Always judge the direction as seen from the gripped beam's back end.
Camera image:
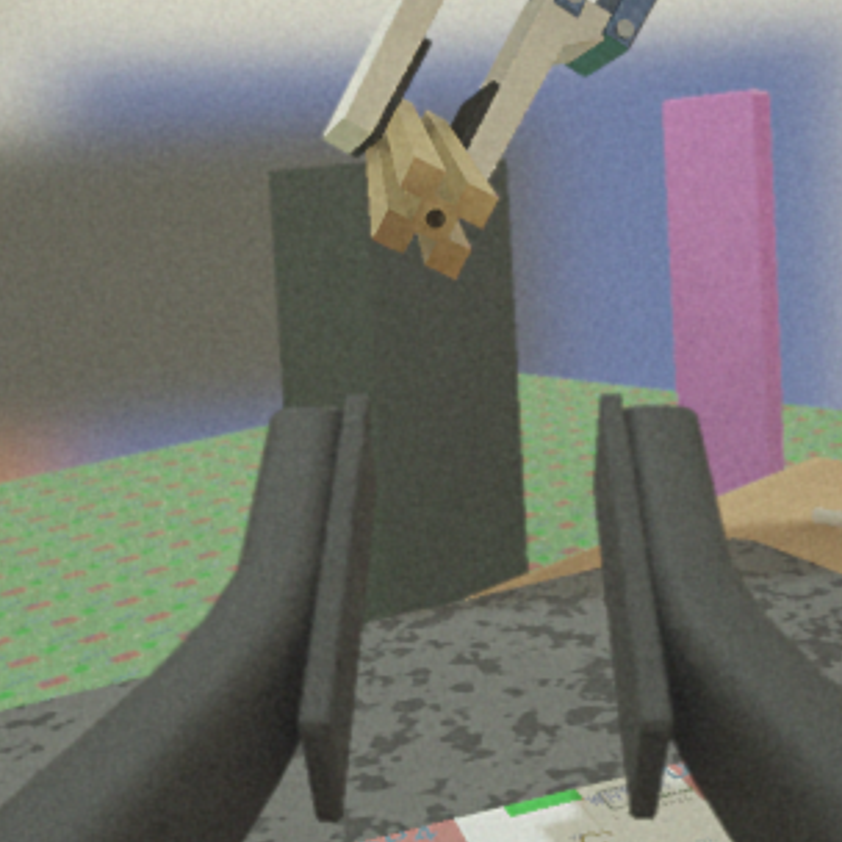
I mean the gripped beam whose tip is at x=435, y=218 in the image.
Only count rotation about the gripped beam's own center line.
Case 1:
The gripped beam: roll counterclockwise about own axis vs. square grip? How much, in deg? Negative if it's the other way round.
-4
